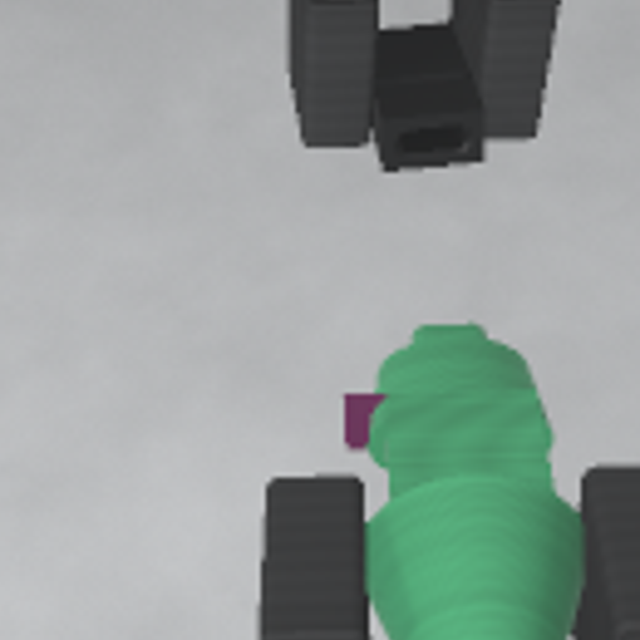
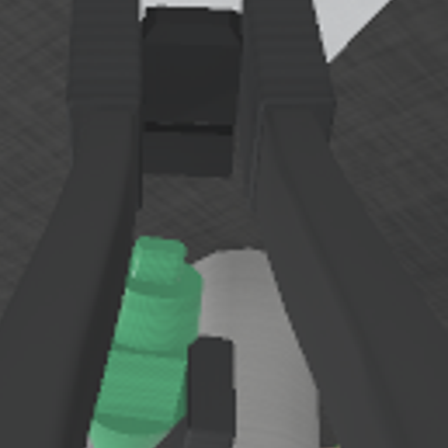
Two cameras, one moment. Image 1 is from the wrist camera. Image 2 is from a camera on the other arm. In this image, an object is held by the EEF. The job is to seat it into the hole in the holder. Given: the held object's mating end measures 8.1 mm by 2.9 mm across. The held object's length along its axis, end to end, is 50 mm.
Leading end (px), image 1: (448, 335)
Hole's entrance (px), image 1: (433, 141)
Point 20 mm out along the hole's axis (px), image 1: (466, 238)
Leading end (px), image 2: (161, 245)
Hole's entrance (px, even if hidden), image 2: (185, 157)
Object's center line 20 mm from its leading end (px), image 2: (143, 329)
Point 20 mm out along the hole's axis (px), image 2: (180, 255)
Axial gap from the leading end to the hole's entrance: 26.9 mm
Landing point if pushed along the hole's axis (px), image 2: (165, 118)
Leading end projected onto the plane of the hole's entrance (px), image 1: (408, 198)

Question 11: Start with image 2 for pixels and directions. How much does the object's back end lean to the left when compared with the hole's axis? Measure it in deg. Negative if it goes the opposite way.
7

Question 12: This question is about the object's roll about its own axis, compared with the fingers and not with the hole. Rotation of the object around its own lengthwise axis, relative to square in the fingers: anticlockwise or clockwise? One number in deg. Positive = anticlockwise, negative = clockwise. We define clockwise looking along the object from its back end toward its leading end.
0

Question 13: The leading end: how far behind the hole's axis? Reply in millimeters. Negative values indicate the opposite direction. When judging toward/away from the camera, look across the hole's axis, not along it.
7.4

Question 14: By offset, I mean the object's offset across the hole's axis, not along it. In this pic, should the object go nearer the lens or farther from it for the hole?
Nearer

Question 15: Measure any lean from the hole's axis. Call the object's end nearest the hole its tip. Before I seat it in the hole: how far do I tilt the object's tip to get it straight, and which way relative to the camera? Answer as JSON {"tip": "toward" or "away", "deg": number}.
{"tip": "toward", "deg": 4}

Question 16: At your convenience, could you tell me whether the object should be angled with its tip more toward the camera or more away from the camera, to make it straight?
Toward
